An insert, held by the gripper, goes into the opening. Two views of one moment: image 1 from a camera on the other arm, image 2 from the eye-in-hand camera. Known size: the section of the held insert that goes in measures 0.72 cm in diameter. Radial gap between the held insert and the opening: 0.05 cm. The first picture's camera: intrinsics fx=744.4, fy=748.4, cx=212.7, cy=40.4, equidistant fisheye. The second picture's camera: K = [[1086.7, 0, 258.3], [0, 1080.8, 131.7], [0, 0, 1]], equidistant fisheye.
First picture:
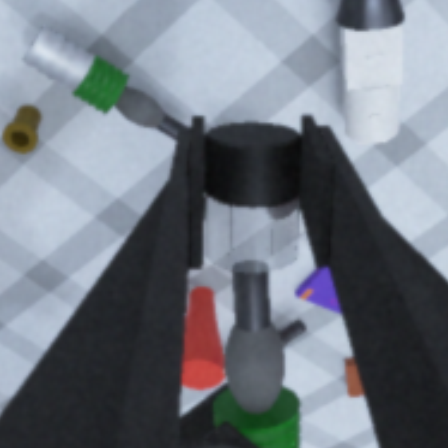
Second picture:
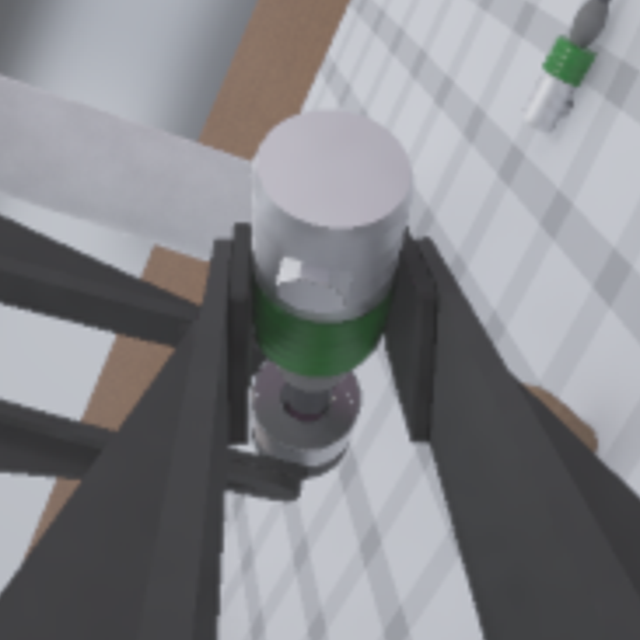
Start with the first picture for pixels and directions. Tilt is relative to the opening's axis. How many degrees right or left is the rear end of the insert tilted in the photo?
3° right.
